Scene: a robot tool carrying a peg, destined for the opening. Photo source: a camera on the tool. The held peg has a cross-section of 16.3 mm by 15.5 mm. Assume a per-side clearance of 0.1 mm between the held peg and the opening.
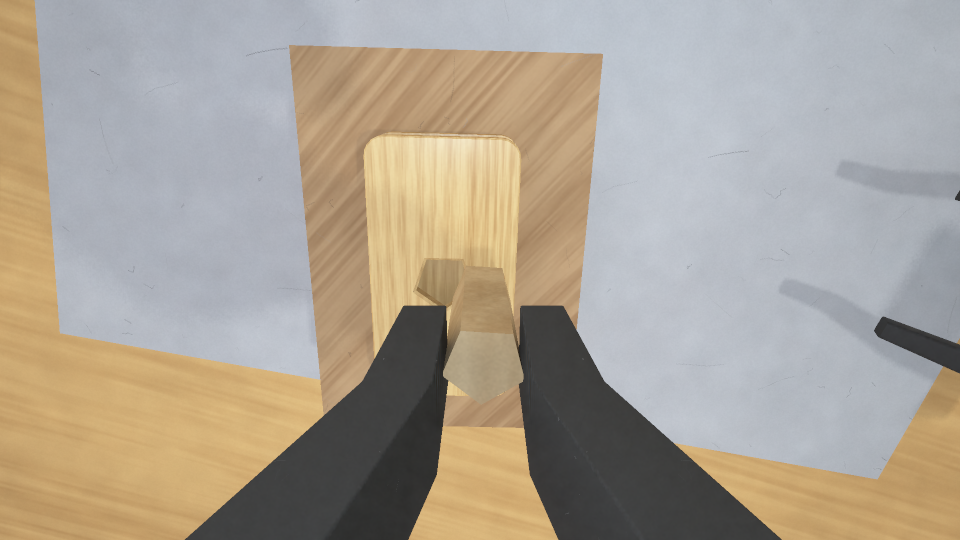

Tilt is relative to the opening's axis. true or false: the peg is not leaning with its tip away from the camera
false
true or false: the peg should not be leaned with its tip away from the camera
true
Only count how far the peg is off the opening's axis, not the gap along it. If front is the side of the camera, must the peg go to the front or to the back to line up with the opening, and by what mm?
To the back, 2.0 mm.
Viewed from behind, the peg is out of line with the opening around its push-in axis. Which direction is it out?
Clockwise
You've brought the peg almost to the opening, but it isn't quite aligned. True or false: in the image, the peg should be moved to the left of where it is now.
True
